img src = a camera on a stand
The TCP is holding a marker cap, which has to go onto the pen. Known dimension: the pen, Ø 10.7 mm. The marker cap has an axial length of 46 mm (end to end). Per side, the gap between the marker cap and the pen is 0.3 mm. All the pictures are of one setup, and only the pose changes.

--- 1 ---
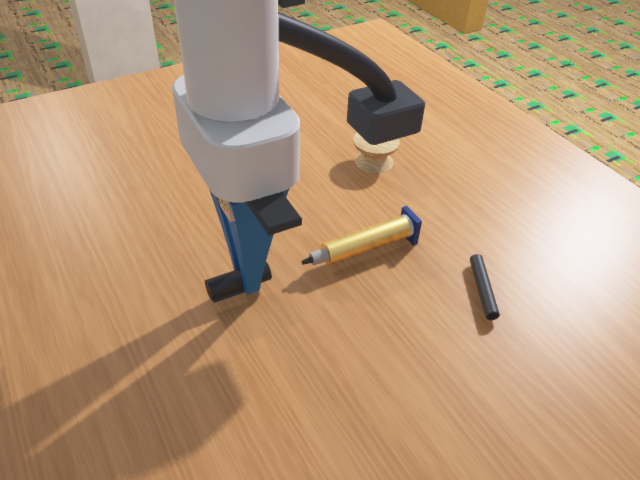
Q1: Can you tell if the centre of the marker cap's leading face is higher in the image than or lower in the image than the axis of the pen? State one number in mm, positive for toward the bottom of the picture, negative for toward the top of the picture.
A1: -4
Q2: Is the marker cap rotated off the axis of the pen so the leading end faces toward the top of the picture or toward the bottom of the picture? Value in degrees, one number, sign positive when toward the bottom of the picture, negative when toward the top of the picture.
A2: 0.6

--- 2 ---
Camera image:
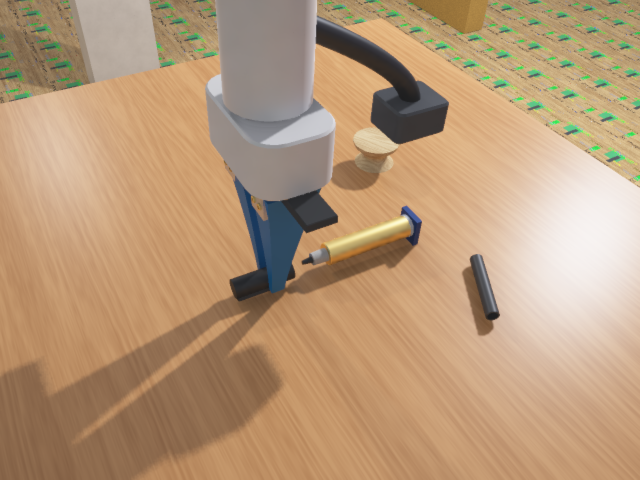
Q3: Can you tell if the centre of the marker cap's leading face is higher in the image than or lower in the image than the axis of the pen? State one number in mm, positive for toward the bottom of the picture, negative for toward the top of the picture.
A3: 1
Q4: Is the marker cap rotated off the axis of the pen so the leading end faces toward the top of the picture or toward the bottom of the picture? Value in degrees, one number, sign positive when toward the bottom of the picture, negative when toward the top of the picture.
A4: 0.4

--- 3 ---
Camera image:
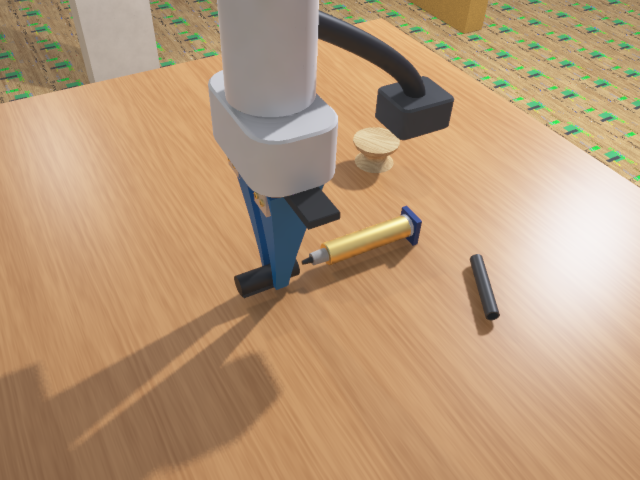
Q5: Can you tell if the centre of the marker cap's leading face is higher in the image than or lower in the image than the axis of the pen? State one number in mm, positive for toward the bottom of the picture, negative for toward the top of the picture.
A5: 0
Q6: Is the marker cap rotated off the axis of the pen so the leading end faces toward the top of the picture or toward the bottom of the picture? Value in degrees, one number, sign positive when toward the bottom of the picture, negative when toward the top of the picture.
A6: 0.0

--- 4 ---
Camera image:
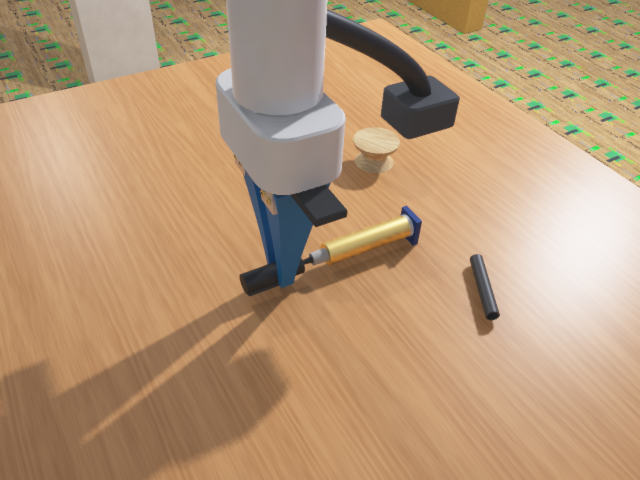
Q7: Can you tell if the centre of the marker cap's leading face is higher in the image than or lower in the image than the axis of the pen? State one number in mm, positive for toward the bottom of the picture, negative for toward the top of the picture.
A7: 0
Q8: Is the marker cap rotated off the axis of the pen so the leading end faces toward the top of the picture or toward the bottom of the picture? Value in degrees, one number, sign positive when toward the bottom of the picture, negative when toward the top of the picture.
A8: -0.3

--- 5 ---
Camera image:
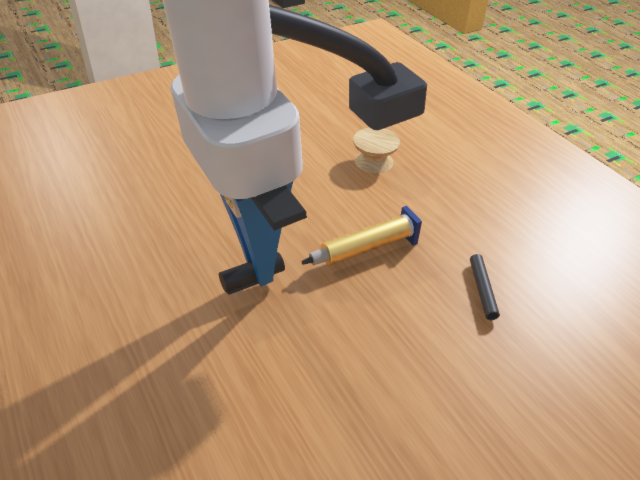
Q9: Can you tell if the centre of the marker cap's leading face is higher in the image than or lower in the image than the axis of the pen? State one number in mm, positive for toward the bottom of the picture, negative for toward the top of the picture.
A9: -6
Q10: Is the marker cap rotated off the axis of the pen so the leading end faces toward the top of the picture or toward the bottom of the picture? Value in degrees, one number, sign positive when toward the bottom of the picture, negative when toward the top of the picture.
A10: -0.4

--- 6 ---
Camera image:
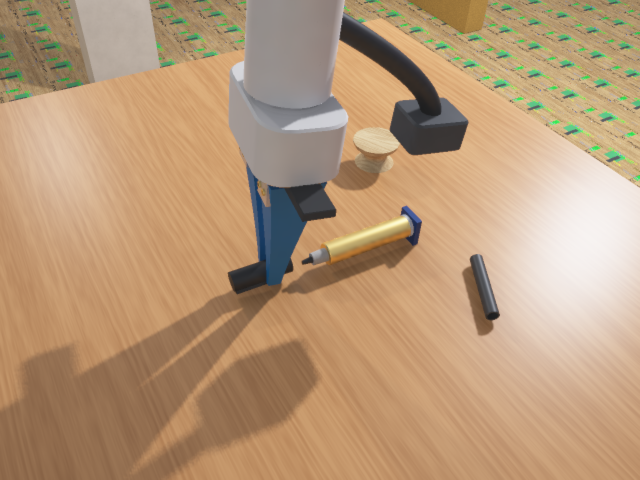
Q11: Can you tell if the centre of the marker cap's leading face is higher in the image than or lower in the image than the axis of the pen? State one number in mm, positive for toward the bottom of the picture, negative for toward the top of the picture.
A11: -4
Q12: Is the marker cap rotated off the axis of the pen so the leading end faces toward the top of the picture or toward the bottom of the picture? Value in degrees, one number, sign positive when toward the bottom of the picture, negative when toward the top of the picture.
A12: 0.6

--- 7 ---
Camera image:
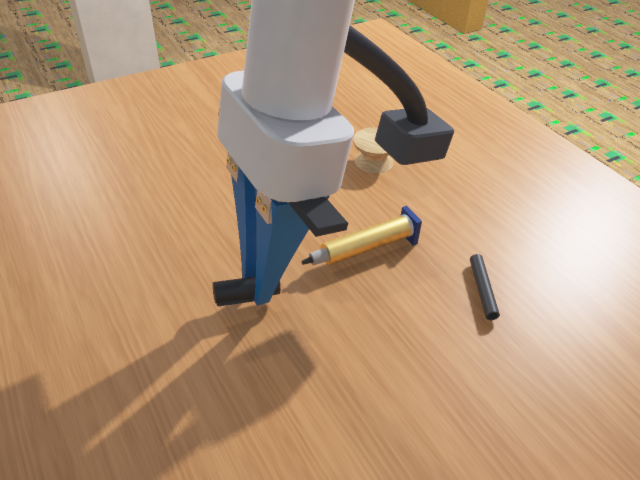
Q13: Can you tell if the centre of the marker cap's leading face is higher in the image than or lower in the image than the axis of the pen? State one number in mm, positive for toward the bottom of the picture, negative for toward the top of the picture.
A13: 9
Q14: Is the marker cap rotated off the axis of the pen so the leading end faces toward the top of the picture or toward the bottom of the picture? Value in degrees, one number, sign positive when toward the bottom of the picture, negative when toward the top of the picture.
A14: 12.1

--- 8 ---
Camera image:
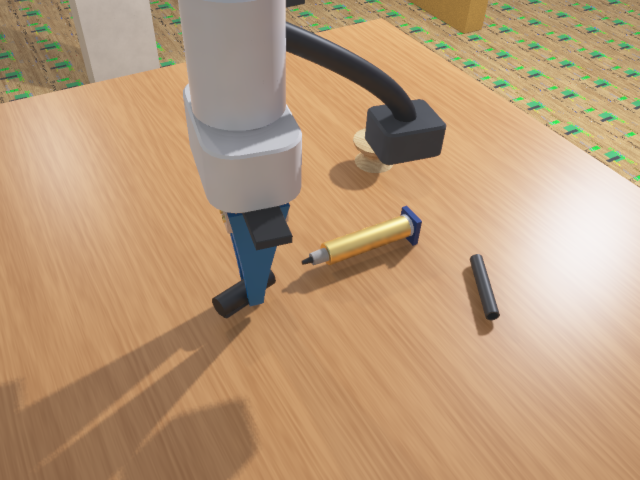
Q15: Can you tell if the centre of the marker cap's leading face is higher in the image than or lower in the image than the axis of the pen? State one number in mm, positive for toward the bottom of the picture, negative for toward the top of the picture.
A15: 0
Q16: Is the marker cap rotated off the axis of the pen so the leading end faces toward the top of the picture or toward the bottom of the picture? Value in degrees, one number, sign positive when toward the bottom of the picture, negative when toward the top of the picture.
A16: -11.7
